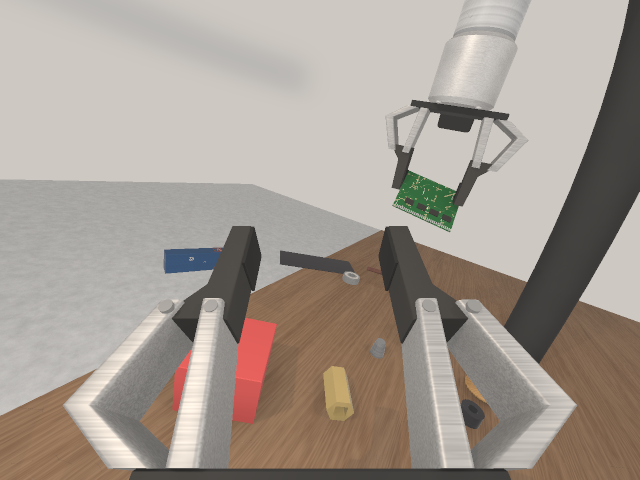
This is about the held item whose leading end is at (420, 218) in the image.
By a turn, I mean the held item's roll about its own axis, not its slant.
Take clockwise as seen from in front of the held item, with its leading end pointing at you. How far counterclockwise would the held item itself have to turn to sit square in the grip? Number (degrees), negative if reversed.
+13

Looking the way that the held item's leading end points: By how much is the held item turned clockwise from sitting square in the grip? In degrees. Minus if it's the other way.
-13

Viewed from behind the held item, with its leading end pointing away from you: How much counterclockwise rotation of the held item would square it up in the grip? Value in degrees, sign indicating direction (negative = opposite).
-13

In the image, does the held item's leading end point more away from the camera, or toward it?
Toward
